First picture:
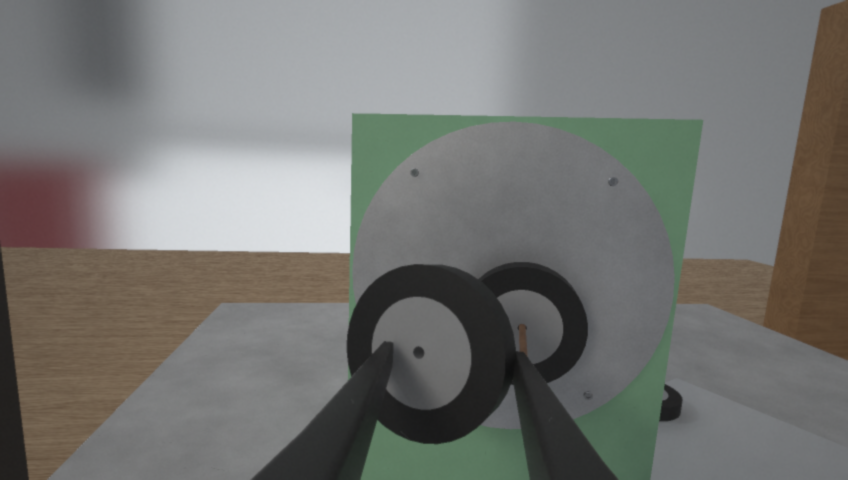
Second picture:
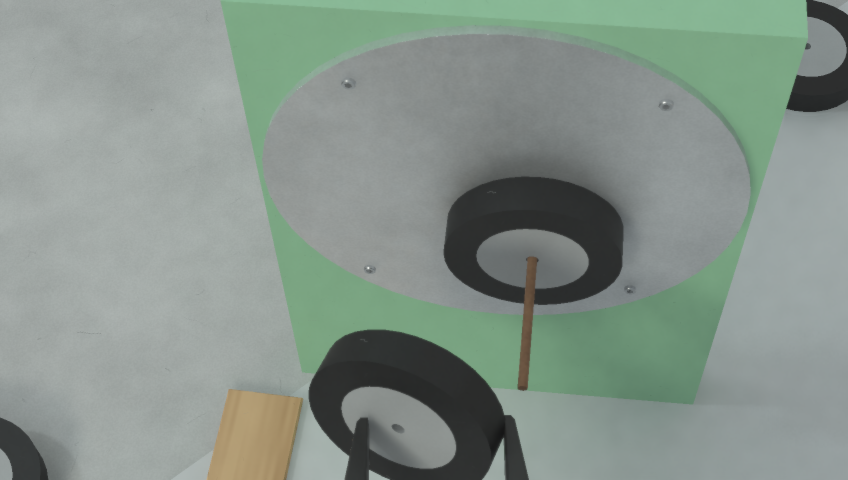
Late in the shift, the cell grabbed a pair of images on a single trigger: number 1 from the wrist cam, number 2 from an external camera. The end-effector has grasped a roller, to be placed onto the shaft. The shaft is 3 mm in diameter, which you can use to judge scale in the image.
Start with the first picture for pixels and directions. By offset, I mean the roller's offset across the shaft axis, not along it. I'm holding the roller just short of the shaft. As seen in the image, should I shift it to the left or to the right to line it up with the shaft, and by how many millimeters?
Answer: To the right, 31.3 mm

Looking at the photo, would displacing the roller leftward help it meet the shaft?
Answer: No

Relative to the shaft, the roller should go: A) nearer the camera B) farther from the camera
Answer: B

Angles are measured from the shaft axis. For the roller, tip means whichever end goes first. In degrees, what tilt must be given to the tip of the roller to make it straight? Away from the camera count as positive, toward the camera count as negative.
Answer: -9°

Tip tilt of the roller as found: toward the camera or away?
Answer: As found, the tip is tilted 9° away from the camera.

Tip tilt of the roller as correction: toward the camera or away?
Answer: As correction, the tip should be tilted 9° toward the camera.

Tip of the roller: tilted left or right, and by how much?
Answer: Right by 17°

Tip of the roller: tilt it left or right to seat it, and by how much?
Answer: Left by 17°
